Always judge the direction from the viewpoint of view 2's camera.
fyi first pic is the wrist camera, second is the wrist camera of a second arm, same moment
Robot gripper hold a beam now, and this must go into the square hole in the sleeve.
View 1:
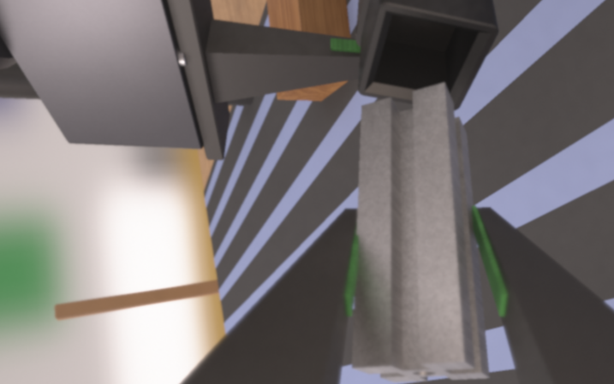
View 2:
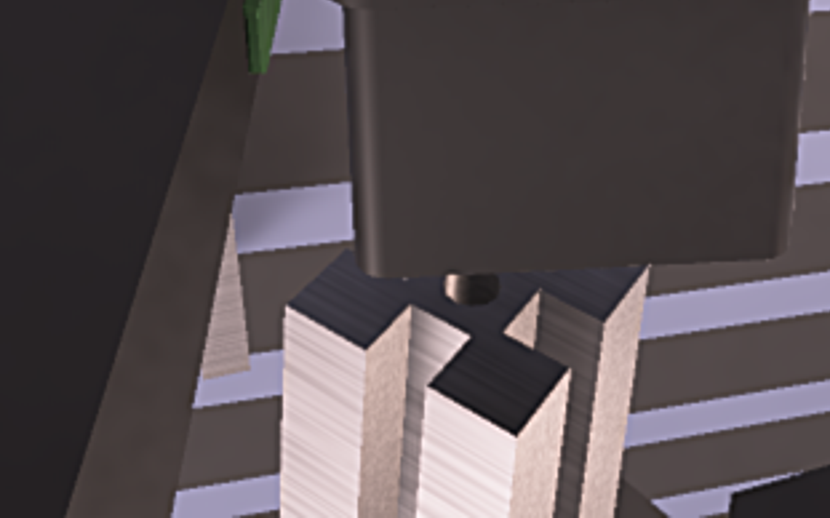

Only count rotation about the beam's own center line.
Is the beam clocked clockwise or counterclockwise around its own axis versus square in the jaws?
Clockwise
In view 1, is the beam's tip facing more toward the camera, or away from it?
Away
